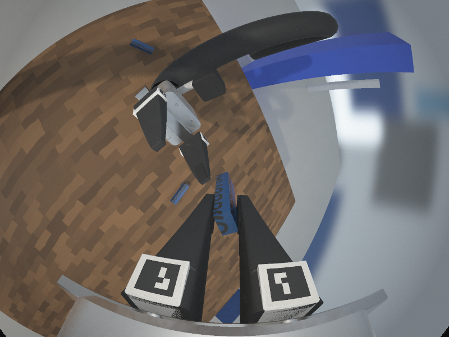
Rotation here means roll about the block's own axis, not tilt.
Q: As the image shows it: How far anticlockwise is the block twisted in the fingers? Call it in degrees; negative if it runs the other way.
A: +21
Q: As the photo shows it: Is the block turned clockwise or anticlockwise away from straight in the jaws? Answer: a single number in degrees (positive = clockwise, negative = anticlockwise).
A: -21
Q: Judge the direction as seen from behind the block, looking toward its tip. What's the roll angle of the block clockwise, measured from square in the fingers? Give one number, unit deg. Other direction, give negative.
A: -21
